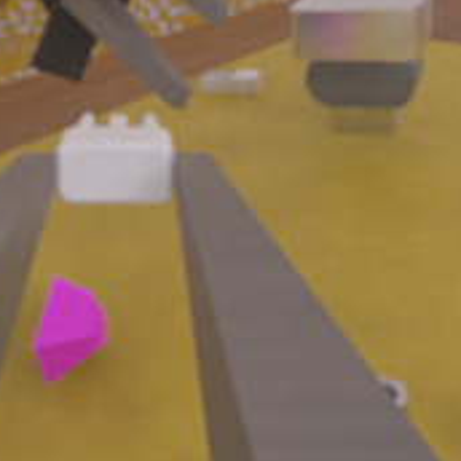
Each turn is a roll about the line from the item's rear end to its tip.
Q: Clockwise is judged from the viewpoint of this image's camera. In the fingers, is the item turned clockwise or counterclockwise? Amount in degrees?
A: 0°
